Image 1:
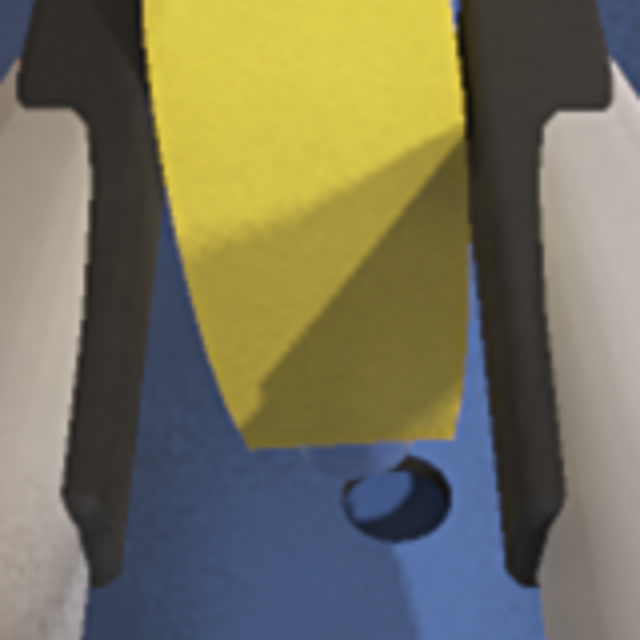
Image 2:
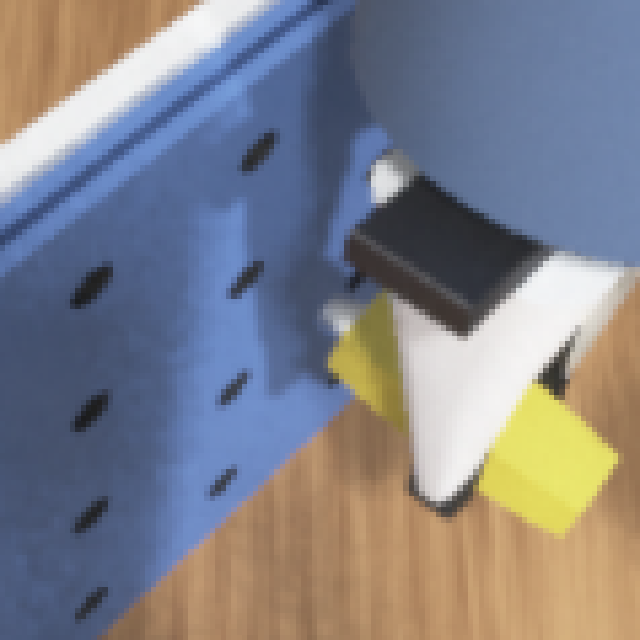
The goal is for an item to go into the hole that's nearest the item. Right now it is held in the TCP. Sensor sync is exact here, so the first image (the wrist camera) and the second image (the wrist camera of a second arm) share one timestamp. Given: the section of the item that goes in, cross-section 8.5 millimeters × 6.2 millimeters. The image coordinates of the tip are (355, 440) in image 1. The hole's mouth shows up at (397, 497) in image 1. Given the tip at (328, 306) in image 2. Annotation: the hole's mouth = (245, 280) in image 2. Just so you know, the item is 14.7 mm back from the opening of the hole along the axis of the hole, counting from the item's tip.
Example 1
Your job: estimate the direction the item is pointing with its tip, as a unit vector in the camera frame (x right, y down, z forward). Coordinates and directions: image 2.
[-0.77, -0.59, 0.23]
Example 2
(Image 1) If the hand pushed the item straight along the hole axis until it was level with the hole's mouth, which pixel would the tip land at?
(351, 525)
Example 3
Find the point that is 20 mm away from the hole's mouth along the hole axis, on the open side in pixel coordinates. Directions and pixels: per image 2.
(338, 343)
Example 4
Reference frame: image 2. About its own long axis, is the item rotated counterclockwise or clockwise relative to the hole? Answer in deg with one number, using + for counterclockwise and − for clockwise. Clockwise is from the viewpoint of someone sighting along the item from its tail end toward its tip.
-4
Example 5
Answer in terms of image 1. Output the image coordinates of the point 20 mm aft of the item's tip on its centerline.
(333, 250)
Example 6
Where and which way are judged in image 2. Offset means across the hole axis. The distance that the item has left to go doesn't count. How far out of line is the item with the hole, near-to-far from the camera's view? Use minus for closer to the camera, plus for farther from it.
+0.8 mm
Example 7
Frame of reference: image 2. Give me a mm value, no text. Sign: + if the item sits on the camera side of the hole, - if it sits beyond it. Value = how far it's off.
-0.8
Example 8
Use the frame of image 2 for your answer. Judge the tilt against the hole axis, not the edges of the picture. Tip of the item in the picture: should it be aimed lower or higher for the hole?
lower
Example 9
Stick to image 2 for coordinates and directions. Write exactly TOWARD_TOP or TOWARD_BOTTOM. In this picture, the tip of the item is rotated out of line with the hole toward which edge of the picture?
TOWARD_TOP
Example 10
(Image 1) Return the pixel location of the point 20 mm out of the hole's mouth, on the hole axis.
(408, 376)
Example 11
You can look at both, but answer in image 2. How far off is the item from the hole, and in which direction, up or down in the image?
4.3 mm up
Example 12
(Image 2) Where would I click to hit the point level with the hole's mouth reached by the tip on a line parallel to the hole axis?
(261, 260)
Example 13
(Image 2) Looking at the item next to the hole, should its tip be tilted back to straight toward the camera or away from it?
Its tip should be tilted back away from the camera.
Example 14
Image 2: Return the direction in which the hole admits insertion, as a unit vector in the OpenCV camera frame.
[-0.73, -0.55, 0.41]
